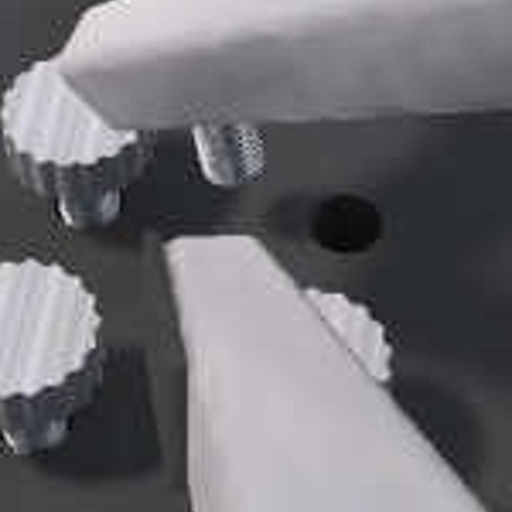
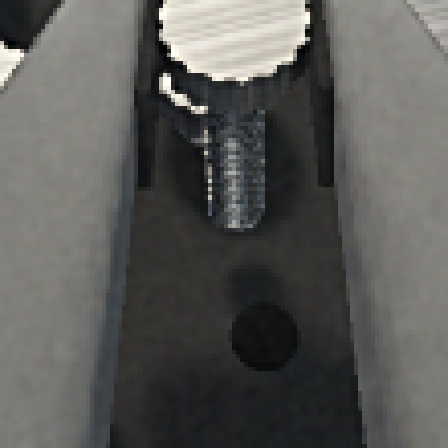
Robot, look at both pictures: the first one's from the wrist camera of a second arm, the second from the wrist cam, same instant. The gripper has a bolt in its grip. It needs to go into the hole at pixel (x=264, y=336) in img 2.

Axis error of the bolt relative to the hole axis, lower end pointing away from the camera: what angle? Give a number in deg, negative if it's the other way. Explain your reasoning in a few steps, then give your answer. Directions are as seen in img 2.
If it were straight, the bolt would be seen about 27° from end-on
It's seen about 31° from end-on
Its top leans 31 - 27 = 4° further from the camera, so its lower end points nearer to the camera
=> -4

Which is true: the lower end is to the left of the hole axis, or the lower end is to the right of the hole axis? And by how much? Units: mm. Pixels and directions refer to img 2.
Left, 5.3 mm

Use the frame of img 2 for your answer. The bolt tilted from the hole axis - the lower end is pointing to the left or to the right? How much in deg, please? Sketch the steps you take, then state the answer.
Lower end at (235, 206)
30 mm back along its center line: (234, 30)
If it were straight, that would be at (260, 50)
The difference has a component of 29.2 px to the left
At about 10.67 px/mm, that's 29.2 / 10.67 = 2.7 mm
Its top leans asin(2.7 / 30) = 5° that way, so its lower end points to the right
=> Right, 5 degrees

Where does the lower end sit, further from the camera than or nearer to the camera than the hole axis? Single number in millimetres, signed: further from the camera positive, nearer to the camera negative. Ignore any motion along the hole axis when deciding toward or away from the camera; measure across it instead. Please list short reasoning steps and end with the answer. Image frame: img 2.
Img 2: lower end at (235, 206), hole at (264, 336)
Img 1: lower end at (233, 163), hole at (345, 223)
Let g be the gap along the axis, d the offset away from img 2's camera, and s the offset to the right in img 2
s ≈ -5.3 mm
In img 2 it looks 11.4 mm out along the axis: 0.41 g + 0.91 d + 0.03 s = 11.4
In img 1 it looks 5.9 mm out along the axis: 0.64 g + 0.43 d + 0.64 s = 5.9
Solving: g = 8.6 mm, d = 8.8 mm
=> 8.8
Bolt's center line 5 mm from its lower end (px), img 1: (225, 129)
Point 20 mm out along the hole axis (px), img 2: (282, 244)
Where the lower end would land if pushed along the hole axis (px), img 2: (229, 246)
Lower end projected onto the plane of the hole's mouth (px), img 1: (239, 223)
